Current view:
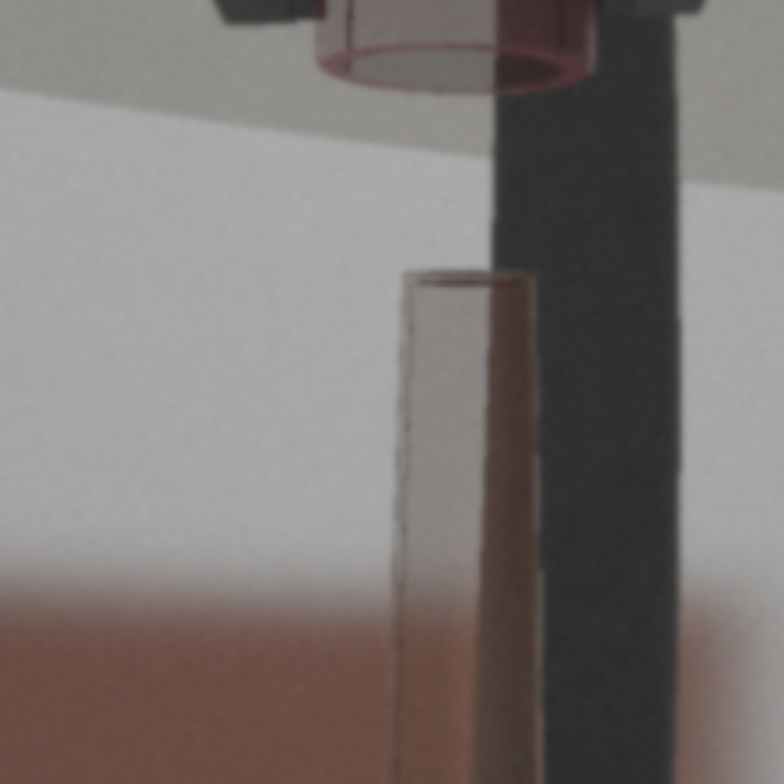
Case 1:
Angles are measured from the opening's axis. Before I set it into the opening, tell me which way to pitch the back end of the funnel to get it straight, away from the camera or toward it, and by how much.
Toward the camera by 5°
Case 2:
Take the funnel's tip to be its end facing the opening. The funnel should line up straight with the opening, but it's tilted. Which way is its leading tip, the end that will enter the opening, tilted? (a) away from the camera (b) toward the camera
b
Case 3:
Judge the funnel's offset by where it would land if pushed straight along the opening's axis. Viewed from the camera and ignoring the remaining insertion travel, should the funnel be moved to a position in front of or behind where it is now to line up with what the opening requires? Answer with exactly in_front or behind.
in_front
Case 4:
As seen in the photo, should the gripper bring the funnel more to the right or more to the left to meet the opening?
It should bring it more to the left.
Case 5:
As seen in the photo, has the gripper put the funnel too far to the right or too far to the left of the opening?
It has put it too far to the right.
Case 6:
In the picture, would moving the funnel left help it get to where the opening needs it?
Yes
